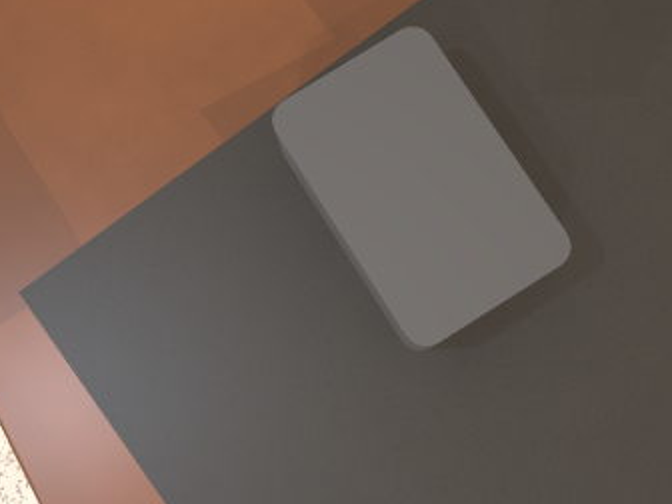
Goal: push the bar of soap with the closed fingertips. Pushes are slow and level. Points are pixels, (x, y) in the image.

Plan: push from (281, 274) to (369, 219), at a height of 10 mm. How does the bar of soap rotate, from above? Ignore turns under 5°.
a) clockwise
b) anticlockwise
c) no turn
c
